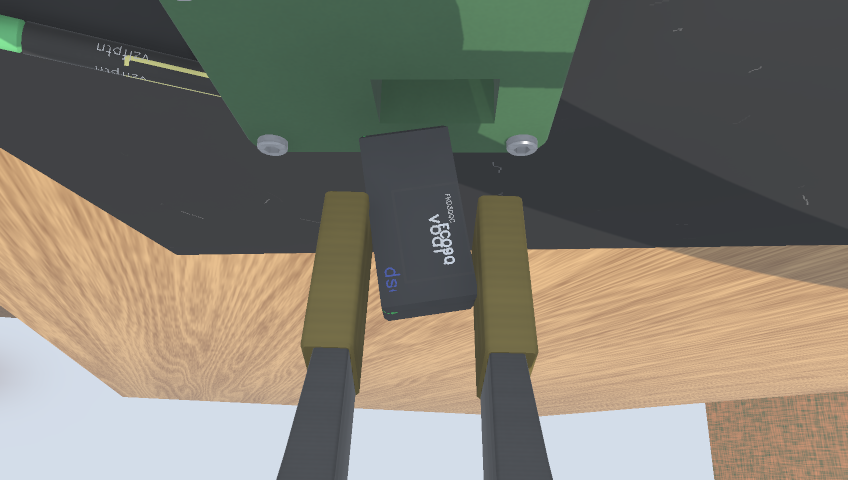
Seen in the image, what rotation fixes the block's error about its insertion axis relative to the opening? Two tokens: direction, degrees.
anticlockwise 3.0
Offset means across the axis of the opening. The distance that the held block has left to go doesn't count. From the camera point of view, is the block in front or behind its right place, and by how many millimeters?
Behind, 4.7 mm
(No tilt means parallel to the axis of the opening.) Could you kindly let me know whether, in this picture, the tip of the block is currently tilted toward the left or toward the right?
The tip is tilted toward the left.
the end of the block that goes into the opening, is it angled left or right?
left
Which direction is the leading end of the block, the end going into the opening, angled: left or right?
left
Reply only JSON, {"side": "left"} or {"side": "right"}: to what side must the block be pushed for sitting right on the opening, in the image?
{"side": "right"}
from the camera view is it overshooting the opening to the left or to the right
to the left
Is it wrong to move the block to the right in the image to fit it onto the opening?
No
